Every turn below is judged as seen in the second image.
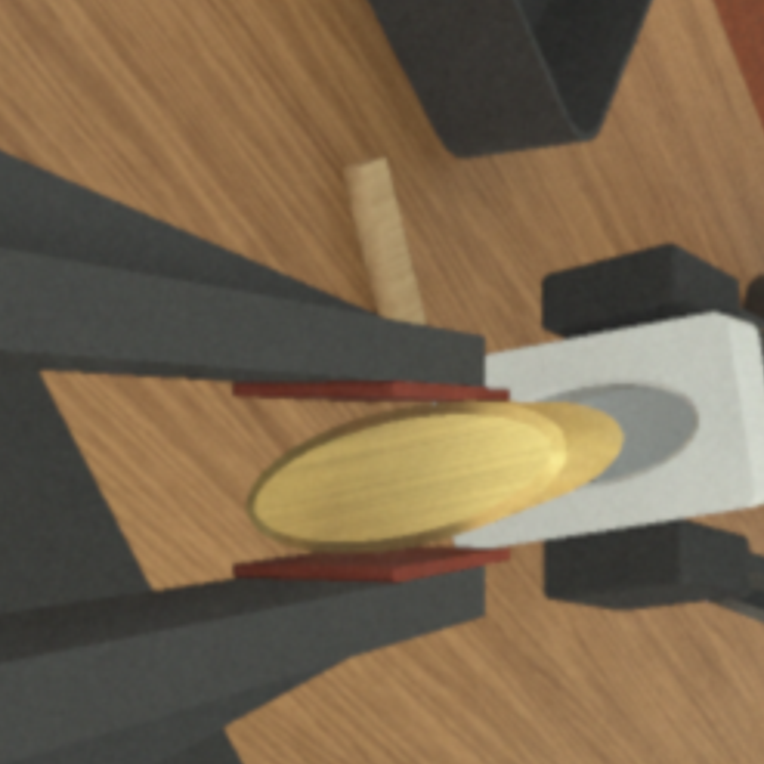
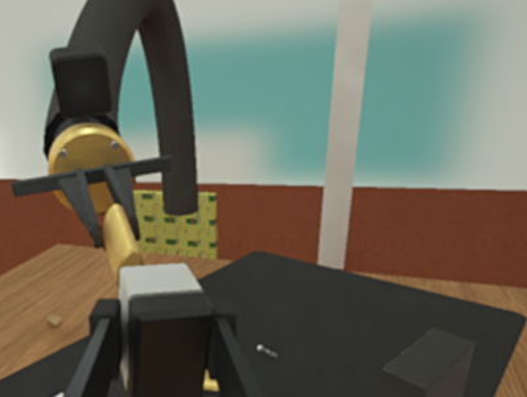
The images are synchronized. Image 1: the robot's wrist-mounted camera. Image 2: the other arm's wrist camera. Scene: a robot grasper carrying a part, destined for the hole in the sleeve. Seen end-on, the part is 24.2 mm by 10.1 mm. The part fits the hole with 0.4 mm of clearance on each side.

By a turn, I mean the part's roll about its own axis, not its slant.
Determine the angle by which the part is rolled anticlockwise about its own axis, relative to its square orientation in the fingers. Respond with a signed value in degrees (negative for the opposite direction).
-12
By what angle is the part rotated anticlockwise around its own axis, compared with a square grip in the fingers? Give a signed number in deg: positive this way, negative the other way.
-12
